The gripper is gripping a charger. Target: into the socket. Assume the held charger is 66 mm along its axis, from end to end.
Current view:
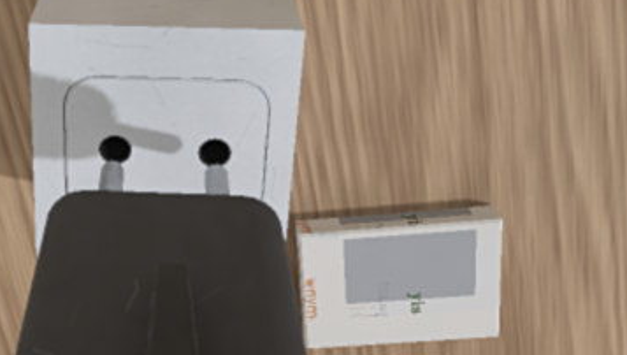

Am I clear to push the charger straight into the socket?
Yes. It's lined up and straight, so push it straight in.
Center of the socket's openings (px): (164, 151)
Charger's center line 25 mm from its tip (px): (162, 251)
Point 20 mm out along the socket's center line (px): (164, 208)
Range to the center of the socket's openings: 17.8 cm
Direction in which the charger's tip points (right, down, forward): [0.07, -0.39, 0.92]
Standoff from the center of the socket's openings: 7.7 mm
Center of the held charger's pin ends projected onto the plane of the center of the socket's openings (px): (164, 151)
